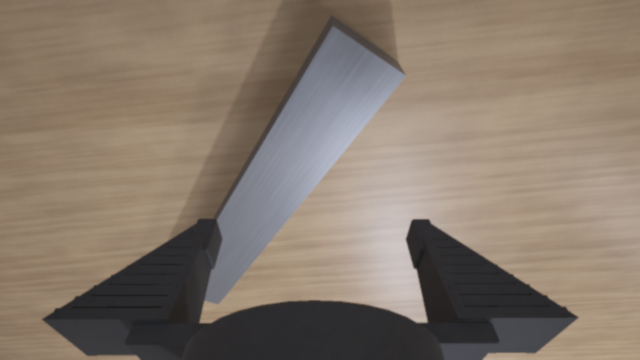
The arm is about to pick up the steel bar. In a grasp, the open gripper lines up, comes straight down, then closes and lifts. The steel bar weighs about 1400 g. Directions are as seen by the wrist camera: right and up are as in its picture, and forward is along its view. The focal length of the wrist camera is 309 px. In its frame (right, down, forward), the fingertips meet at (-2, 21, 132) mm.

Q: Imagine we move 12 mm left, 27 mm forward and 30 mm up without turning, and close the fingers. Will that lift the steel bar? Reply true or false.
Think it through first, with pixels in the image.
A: Open fingertips: (213, 163) and (369, 163)
Their height above the table: 29 mm
Way in: clear.
Between the pads: nothing. They close 12 mm short of it.
Answer: false
